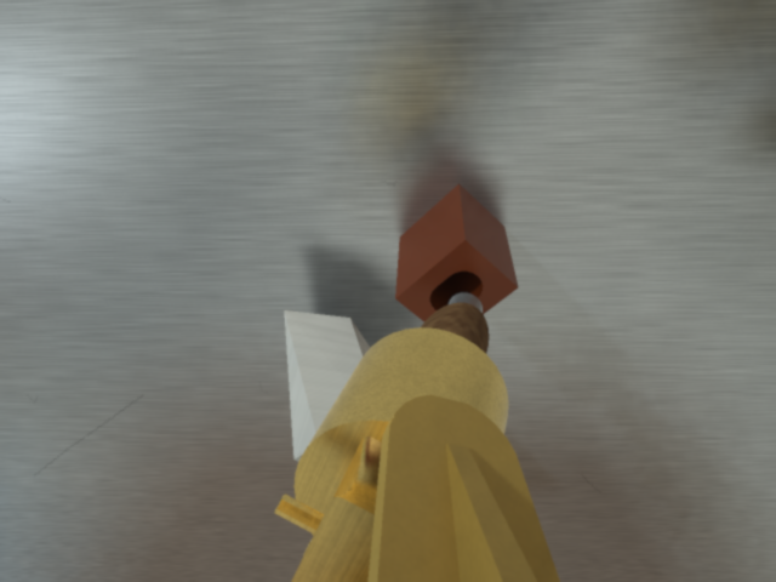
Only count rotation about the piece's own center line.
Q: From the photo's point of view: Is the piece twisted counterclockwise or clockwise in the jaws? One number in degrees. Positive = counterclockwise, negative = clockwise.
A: 4

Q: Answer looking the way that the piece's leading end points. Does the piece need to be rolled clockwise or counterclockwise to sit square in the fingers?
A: Clockwise

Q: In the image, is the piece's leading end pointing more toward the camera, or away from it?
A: Away
